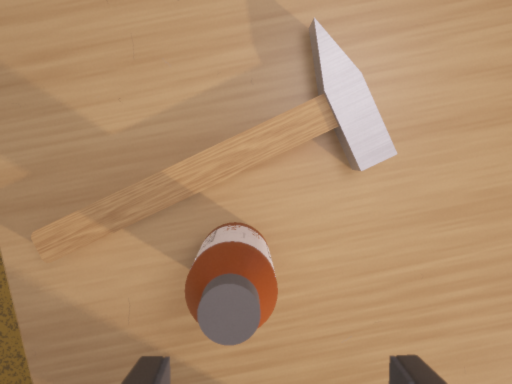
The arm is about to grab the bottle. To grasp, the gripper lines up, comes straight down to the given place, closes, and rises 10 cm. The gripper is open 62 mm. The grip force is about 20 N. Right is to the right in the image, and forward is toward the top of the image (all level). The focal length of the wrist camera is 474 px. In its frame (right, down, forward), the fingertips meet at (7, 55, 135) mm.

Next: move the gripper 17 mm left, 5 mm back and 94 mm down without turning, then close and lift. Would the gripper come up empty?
No.
